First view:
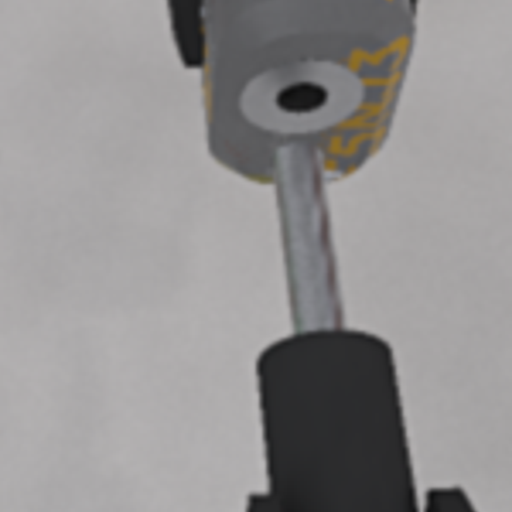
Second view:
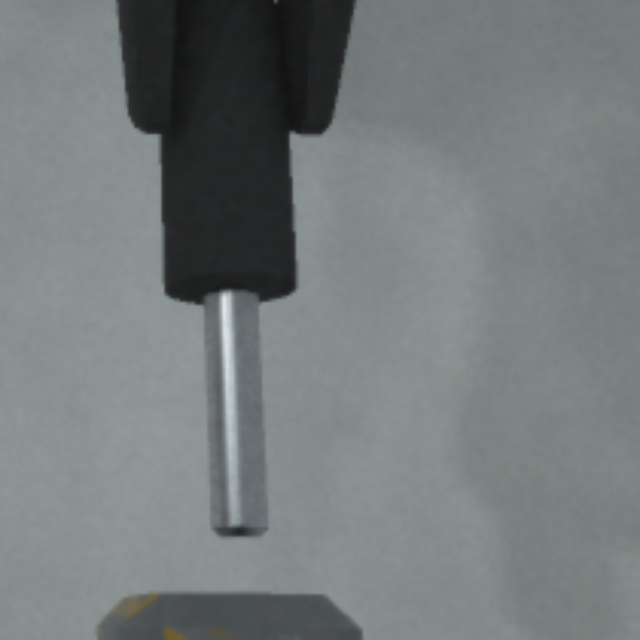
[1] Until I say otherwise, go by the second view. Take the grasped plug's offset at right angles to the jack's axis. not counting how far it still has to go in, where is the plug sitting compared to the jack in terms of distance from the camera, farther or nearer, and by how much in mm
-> farther, 1.8 mm
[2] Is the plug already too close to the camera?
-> No
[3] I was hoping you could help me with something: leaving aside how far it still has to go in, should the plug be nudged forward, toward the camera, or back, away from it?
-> forward
